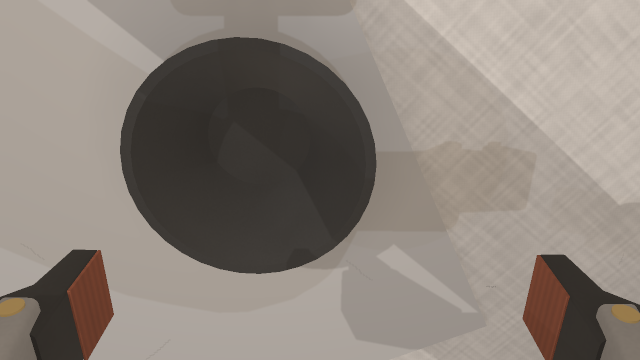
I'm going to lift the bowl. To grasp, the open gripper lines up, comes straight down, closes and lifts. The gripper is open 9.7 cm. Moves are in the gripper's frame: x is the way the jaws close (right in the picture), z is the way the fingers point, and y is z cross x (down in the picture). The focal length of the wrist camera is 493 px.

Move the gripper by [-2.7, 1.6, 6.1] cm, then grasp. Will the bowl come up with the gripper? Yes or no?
Yes

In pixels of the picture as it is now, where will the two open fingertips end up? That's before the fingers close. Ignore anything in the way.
[107, 215] and [378, 218]
